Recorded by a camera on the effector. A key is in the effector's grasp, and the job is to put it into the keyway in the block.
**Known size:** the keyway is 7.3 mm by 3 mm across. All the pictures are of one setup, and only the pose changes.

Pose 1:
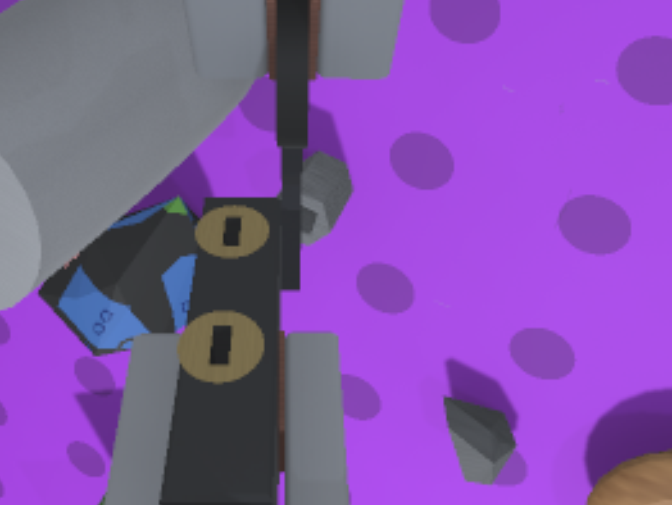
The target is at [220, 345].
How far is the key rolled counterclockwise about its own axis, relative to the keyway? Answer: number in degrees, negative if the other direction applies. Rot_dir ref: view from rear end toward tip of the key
0
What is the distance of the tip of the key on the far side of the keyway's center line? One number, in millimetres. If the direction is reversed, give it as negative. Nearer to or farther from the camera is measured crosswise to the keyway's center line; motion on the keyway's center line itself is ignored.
0.6
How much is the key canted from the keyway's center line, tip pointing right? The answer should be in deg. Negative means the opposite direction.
0
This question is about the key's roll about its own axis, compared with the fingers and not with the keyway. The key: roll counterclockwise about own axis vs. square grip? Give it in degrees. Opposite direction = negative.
0

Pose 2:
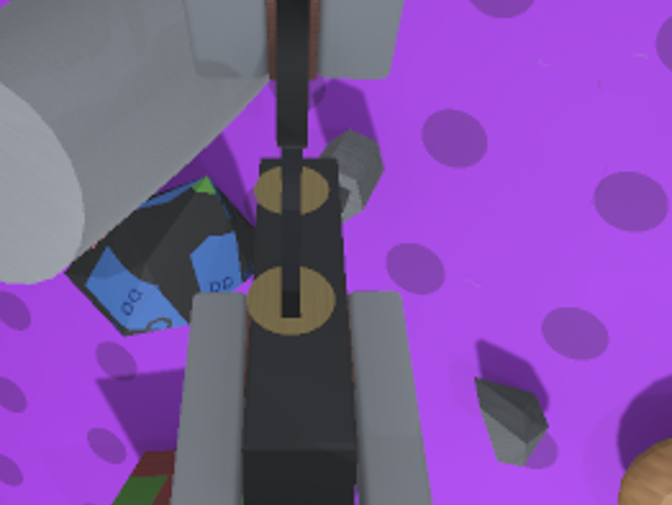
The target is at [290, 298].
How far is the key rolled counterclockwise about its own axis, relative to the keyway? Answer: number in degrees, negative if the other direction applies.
0
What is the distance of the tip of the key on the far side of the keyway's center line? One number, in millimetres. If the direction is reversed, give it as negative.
0.0
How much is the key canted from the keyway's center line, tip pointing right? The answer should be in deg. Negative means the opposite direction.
0
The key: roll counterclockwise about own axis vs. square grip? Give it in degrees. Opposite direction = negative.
0

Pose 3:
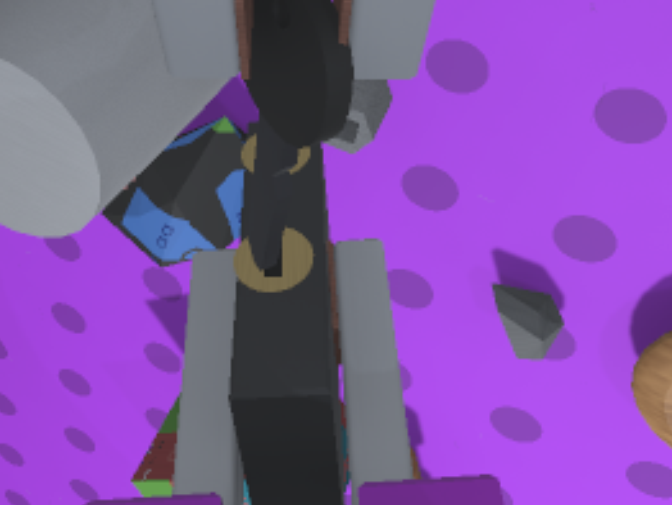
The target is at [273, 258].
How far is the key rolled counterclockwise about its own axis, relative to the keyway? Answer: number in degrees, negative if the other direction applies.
31
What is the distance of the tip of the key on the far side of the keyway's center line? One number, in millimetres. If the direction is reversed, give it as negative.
-6.8
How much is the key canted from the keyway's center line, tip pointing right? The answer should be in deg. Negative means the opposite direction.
-10
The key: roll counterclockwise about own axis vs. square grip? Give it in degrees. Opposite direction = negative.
31

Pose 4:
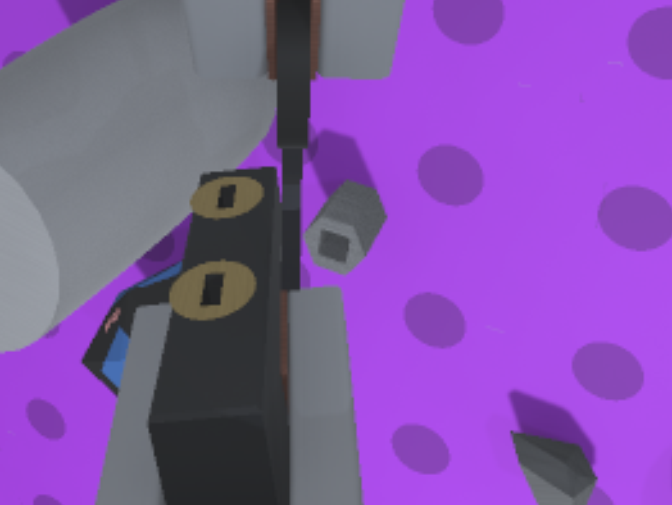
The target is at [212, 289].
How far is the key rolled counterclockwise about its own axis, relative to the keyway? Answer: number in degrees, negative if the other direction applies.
1
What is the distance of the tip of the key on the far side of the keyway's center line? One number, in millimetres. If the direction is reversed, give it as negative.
-3.9
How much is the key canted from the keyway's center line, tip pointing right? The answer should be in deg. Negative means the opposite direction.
-6
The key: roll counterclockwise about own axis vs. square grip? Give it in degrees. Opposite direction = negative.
1

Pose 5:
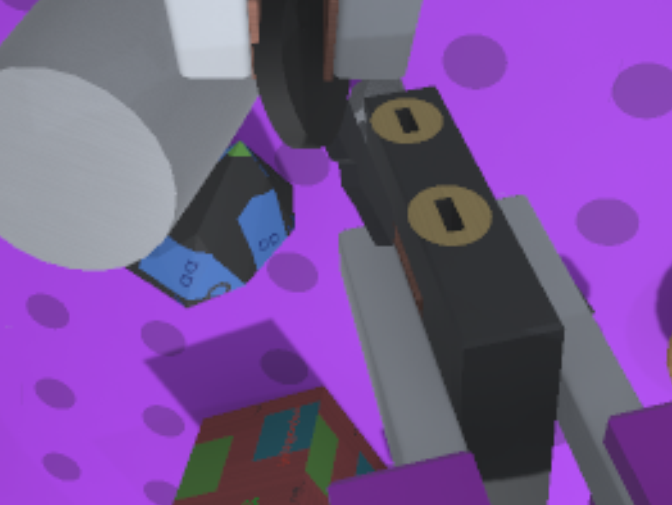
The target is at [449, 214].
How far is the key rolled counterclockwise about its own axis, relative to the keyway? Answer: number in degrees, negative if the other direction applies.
-25
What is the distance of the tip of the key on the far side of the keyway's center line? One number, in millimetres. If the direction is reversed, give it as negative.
-6.1
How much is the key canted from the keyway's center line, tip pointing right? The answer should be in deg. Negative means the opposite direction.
12
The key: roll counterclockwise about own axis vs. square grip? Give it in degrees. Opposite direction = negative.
-14

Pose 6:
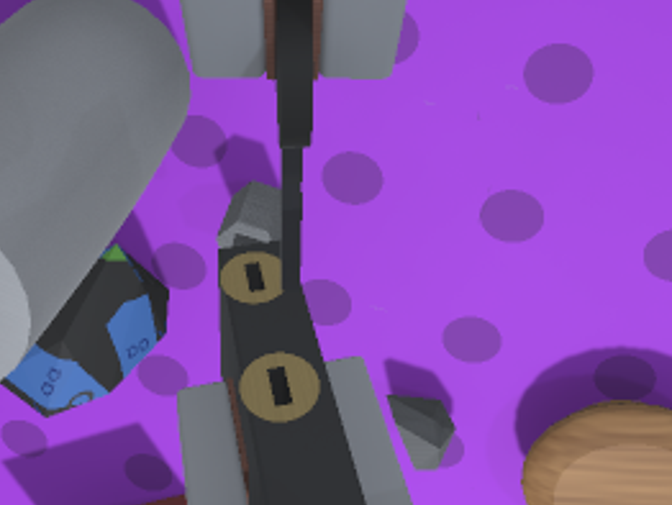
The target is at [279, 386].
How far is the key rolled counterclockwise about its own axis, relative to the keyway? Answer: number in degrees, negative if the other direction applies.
-9
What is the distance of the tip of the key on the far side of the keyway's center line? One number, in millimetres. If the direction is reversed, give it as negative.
-3.9
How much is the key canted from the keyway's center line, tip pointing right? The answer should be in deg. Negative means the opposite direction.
0
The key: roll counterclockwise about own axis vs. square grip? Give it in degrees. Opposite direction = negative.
3

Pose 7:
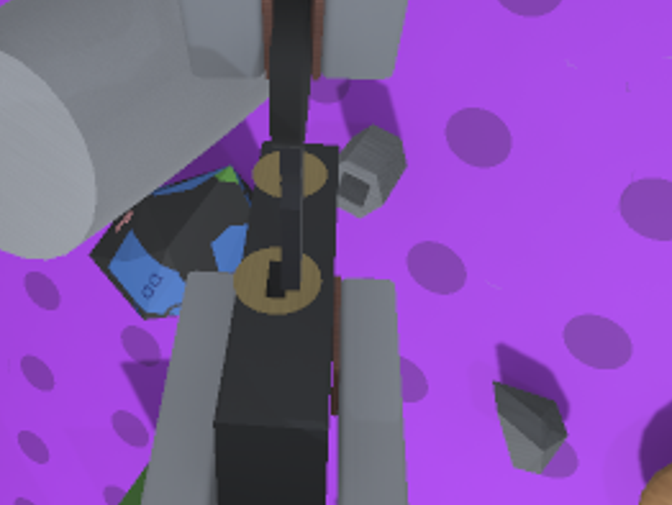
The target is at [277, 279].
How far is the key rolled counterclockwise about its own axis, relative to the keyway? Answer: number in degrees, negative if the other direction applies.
-1
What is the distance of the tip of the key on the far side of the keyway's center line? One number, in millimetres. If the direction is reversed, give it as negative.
-1.5
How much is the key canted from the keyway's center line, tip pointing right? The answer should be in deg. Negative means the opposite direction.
0
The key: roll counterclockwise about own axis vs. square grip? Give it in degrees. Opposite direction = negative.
-5

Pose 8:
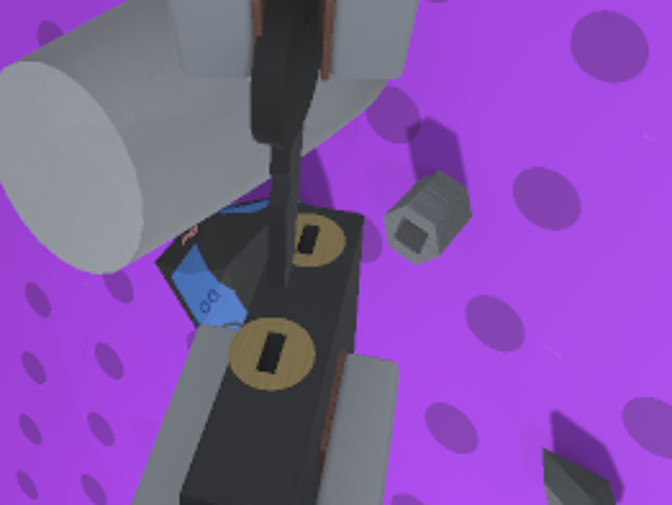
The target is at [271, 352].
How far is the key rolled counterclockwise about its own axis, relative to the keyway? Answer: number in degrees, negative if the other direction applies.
-2
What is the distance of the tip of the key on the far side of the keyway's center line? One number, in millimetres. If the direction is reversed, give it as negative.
2.5
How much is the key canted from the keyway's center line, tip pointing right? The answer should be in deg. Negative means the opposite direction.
-2
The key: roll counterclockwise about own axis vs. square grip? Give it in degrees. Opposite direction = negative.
-16
